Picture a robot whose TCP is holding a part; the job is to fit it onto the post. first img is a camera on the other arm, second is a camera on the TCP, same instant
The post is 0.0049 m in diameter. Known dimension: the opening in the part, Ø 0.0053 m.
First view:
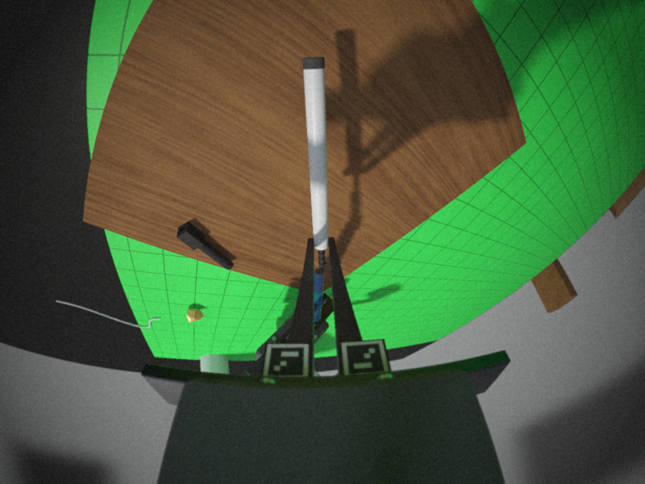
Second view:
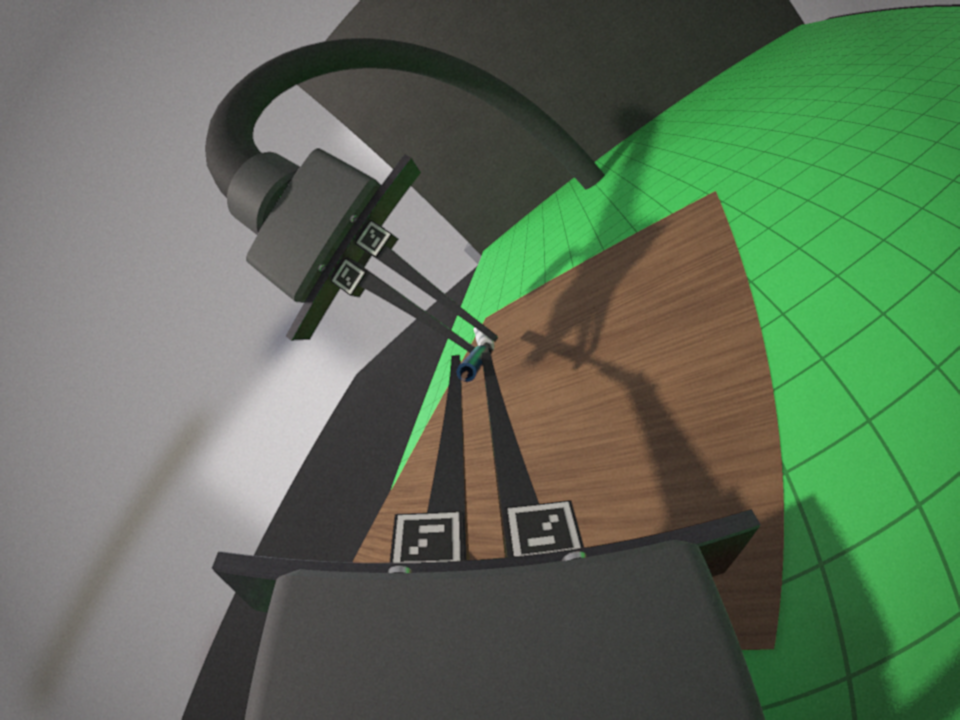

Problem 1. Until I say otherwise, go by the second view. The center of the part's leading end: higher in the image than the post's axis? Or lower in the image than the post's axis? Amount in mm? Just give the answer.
0 mm

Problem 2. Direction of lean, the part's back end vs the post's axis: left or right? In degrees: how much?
9° left

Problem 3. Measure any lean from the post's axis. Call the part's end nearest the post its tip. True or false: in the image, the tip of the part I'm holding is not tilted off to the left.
True
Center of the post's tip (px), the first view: [322, 266]
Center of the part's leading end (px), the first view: [319, 271]
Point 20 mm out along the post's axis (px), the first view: [322, 285]
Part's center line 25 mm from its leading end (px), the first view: [317, 296]
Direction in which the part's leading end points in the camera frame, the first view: [0.05, -0.81, -0.58]
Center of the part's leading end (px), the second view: [481, 352]
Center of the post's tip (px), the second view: [488, 351]
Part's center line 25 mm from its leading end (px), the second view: [475, 360]
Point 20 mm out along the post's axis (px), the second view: [491, 358]
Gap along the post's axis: 1 mm
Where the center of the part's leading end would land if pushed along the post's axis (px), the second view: [481, 351]
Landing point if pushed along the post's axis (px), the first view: [319, 270]

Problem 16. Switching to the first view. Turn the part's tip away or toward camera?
toward

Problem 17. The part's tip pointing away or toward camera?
away
